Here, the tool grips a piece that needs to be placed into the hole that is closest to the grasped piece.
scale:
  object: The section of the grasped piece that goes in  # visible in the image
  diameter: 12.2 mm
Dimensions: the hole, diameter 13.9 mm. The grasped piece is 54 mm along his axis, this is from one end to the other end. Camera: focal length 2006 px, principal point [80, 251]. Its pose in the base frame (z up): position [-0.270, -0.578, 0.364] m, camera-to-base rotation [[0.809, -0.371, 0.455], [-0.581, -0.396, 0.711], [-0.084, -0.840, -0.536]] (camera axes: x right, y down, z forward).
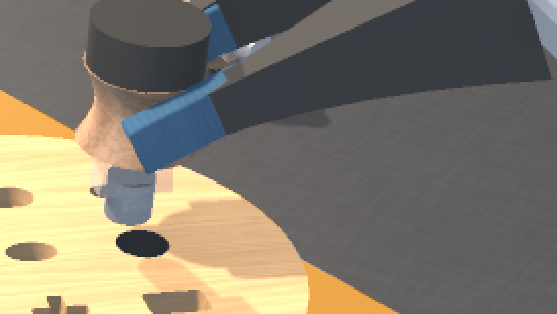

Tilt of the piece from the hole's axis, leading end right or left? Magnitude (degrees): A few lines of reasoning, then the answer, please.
Leading end at [127, 214]
50 mm back along its center line: [148, 36]
If it were straight, that would be at [146, 32]
The difference has a component of 3.0 px right
At about 4.16 px/mm, that's 3.0 / 4.16 = 0.7 mm
Its tail end leans asin(0.7 / 50) = 1° that way, so its leading end points left
Final answer: 1 degree left
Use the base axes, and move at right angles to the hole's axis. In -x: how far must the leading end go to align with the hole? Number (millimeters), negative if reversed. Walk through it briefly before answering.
Move right ≈ 4.7 mm, along [0.75, -0.64, -0.16]
Move away from the camera ≈ -1.9 mm, along [0.64, 0.77, -0.06]
x: 4.7 × 0.75 + -1.9 × 0.64 = 2.3 mm
Final answer: -2.3
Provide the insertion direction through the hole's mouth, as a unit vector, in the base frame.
[-0.16, 0.06, -0.99]
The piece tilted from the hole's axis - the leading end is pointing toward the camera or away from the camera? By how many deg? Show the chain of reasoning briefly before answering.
Leading end at [127, 214]
50 mm back along its center line: [148, 36]
If it were straight, that would be at [146, 32]
The difference has a component of 2.7 px toward the camera
At about 1.67 px/mm, that's 2.7 / 1.67 = 1.6 mm
Its tail end leans asin(1.6 / 50) = 2° that way, so its leading end points away from the camera
Final answer: 2 degrees away
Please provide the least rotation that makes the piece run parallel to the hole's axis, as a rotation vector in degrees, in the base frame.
[-2, 1, 0]
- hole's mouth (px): [142, 243]
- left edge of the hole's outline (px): [115, 240]
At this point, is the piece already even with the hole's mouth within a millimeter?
no
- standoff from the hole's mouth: 7.0 mm
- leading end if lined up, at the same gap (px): [145, 219]
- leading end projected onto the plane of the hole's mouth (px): [124, 238]
